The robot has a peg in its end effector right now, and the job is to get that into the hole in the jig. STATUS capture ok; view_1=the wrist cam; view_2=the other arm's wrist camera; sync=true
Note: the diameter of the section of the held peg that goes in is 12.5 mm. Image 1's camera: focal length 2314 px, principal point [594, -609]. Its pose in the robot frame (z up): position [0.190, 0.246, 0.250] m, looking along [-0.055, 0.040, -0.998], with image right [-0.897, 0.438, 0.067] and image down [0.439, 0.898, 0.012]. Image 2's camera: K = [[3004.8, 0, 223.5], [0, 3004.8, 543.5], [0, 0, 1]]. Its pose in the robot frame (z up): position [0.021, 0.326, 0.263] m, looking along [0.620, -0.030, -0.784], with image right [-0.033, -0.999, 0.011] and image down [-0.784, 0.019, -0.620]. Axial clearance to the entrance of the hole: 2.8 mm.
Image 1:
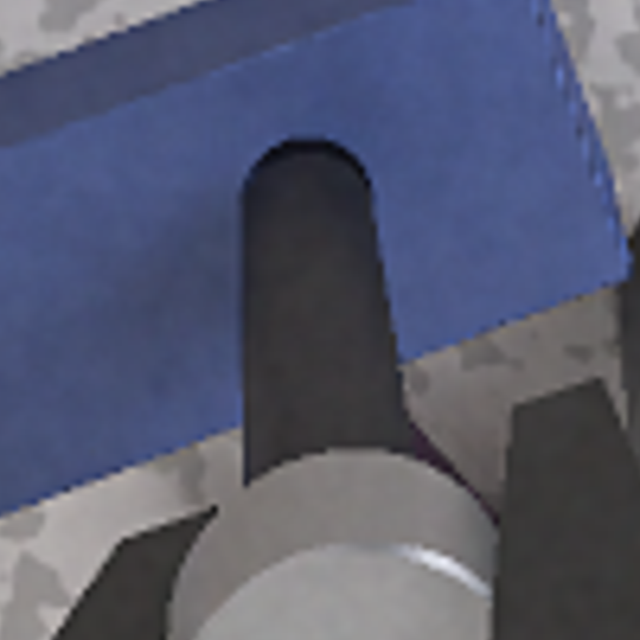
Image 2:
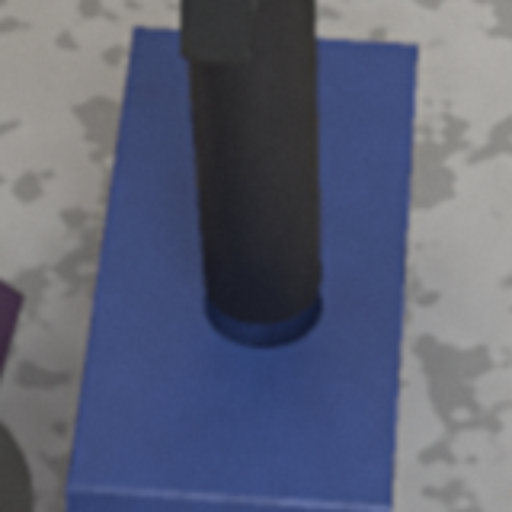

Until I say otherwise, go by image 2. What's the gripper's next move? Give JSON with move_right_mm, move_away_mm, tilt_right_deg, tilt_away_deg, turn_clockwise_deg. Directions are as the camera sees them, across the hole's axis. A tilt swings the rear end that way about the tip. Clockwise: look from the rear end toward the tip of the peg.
{"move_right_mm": 0.0, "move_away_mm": 0.1, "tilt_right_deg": 3, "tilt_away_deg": 5, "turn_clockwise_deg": 0}
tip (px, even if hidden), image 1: [306, 214]
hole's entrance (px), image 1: [306, 203]
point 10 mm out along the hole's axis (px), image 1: [300, 243]
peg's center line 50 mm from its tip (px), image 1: [330, 476]
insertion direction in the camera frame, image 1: [-0.07, -0.01, 1.00]
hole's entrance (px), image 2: [263, 303]
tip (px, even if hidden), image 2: [263, 286]
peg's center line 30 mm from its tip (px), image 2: [253, 89]
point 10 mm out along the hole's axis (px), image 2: [265, 237]
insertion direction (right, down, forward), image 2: [-0.01, 0.62, 0.78]
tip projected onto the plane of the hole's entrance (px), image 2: [262, 304]
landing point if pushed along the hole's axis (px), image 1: [307, 203]
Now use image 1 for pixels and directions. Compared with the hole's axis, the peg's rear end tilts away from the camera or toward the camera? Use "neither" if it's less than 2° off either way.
neither
